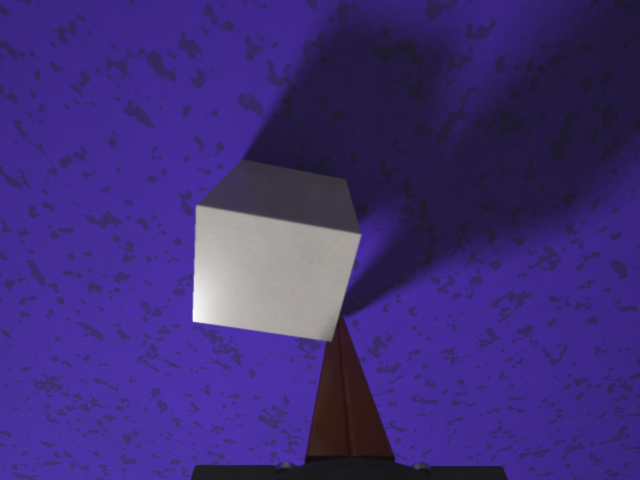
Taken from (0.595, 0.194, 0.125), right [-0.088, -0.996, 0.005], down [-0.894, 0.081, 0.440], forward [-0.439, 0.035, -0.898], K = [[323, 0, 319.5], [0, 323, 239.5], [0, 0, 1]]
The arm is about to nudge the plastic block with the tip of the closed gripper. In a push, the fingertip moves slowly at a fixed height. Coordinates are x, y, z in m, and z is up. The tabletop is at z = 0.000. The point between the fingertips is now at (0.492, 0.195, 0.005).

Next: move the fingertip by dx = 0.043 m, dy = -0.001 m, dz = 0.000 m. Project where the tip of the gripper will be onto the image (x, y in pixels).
(332, 240)

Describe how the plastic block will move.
It slides, and turns counterclockwise by about 25° (seen from above).

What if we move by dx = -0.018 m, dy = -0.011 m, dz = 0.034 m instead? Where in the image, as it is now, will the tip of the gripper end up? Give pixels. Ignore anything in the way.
(372, 413)
